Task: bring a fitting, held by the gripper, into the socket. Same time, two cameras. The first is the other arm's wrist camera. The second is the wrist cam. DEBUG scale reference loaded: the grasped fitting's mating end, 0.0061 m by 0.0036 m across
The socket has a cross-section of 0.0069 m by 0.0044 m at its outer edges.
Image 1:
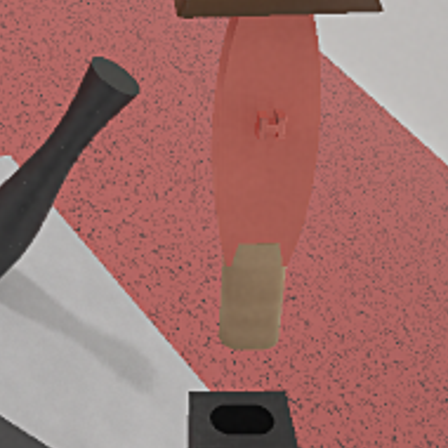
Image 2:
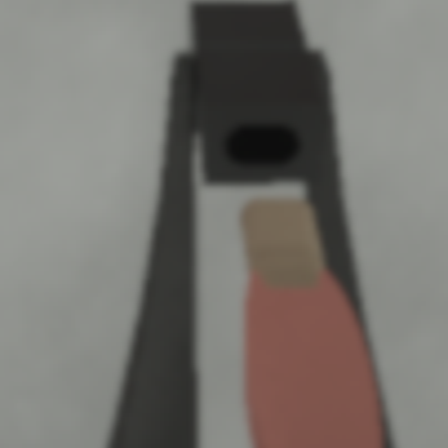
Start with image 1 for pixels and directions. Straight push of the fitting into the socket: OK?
Yes. It's lined up and straight, so guide it straight in.
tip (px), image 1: [248, 338]
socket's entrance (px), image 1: [241, 419]
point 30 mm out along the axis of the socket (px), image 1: [259, 190]
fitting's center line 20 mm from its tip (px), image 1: [260, 174]
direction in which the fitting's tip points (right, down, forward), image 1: [0.05, 0.86, 0.51]
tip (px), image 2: [275, 214]
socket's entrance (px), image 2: [262, 145]
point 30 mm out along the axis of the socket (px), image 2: [299, 344]
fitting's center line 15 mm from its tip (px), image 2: [294, 319]
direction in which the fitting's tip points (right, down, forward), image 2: [0.07, -0.36, 0.93]
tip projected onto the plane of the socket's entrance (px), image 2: [262, 145]
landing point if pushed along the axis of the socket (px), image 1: [241, 419]
